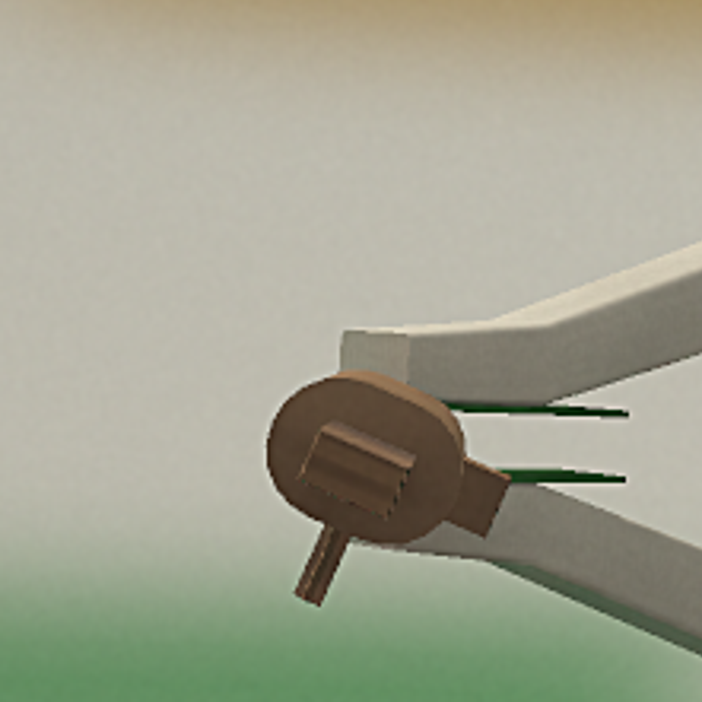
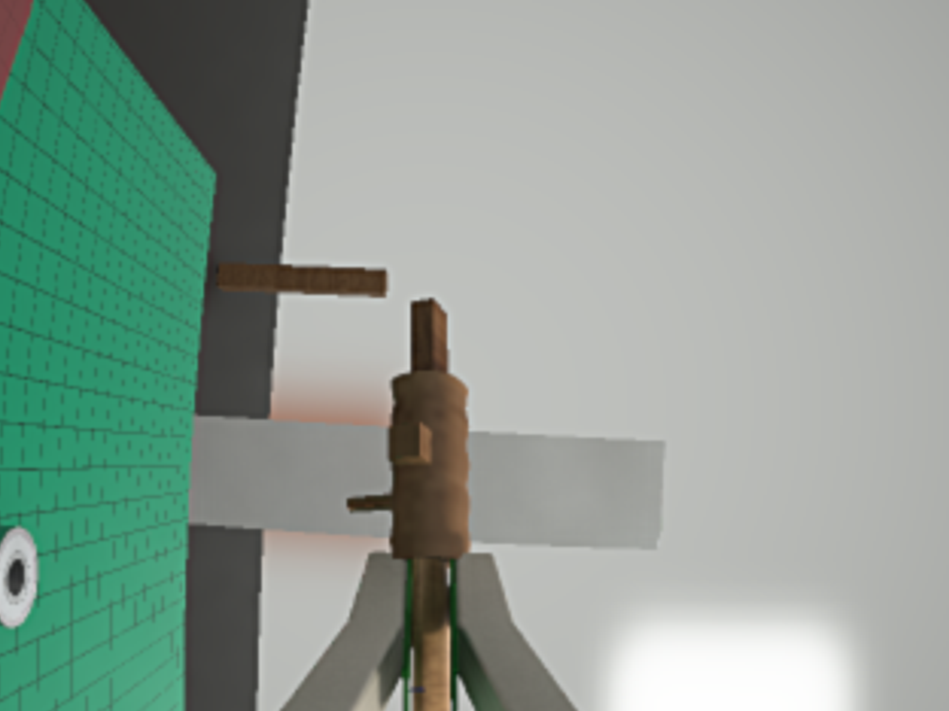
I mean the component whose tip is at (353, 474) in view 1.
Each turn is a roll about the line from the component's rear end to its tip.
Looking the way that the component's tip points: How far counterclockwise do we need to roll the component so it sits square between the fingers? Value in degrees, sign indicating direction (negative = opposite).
-20.4
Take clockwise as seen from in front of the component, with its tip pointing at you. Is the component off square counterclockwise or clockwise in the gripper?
Clockwise
